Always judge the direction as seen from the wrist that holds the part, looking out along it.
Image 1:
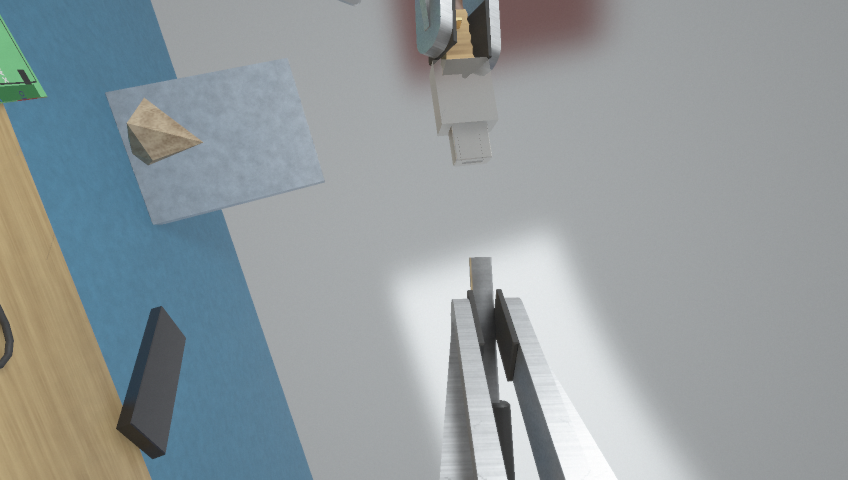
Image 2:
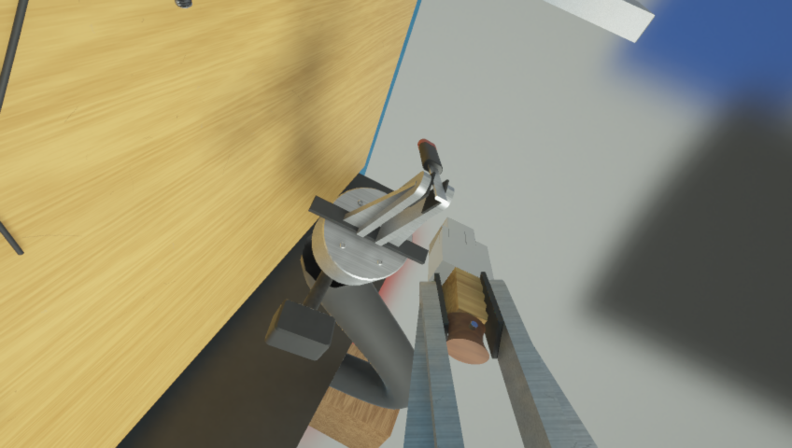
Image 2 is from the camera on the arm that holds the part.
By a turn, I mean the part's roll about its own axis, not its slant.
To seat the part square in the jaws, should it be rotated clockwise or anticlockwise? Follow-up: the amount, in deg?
Anticlockwise, 26.6 degrees

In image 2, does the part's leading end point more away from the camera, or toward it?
Away
